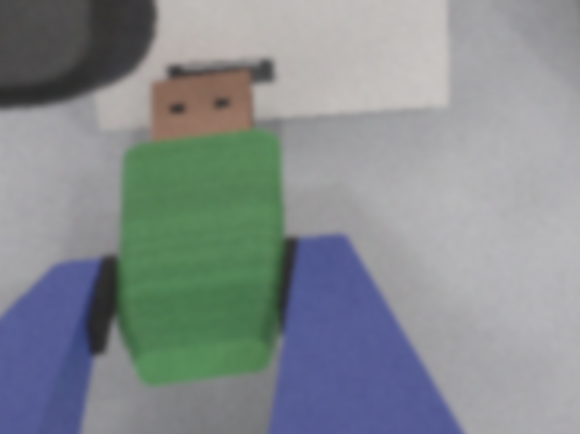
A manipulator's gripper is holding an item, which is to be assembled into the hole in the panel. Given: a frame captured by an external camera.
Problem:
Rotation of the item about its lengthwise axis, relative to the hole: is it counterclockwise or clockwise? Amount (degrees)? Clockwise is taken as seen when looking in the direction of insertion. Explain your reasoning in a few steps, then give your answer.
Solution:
Across its tip, its midline runs from x=153, y=93 to x=251, y=81
Matched to the hole, that would run from x=153, y=90 to x=251, y=83
So it's rolled about 4° counterclockwise
So: counterclockwise, 4°
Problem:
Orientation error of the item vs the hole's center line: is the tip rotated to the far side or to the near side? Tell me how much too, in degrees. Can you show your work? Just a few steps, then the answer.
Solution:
Tip at x=202, y=87
30 mm back along its center line: x=202, y=265
If it were straight, that would be at x=205, y=299
The difference has a component of 28.1 px to the near side
At about 4.26 px/mm, that's 28.1 / 4.26 = 6.6 mm
Its tail end leans asin(6.6 / 30) = 13° that way, so its tip points to the far side
So: far side, 13°
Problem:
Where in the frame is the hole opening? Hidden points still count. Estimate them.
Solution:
x=221, y=73
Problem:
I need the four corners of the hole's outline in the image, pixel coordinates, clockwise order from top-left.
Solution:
x=168, y=66, x=271, y=59, x=273, y=81, x=172, y=88
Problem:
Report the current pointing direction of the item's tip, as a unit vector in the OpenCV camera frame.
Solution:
[-0.17, -0.63, 0.75]
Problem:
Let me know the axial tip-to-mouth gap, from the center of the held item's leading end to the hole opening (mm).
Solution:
1.8 mm
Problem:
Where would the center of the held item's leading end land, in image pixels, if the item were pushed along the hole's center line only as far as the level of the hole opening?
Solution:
x=202, y=75
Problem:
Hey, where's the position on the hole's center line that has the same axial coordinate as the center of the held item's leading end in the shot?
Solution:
x=221, y=85
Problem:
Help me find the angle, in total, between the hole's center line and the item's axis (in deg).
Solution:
13°
